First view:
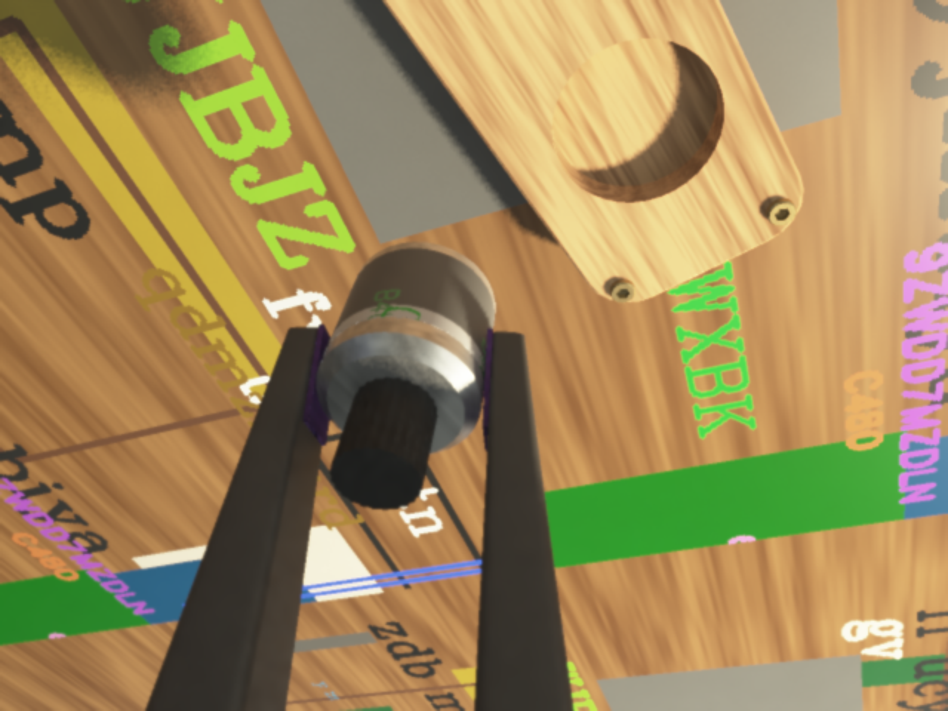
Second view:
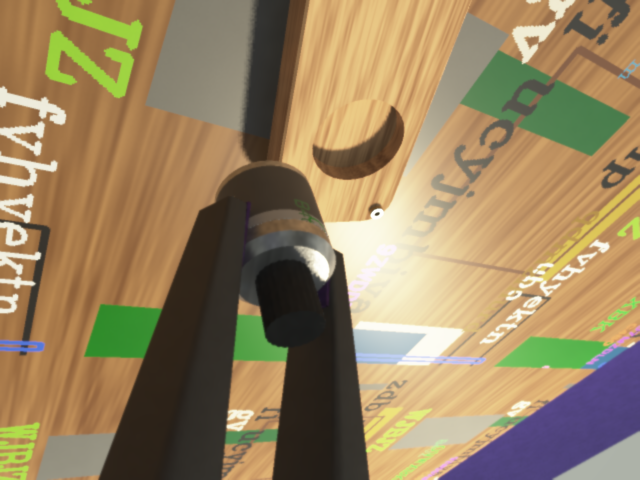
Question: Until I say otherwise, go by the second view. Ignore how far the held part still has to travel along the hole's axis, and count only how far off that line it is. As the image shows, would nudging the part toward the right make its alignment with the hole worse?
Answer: No
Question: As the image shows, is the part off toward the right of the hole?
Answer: No
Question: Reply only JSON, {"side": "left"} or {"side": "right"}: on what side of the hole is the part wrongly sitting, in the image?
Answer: {"side": "left"}
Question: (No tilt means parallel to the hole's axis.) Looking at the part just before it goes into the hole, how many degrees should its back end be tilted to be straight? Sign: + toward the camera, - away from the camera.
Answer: -2°
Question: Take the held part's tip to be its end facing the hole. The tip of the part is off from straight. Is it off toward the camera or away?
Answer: away
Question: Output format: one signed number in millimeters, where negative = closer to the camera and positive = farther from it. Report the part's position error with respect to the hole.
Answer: -23.8
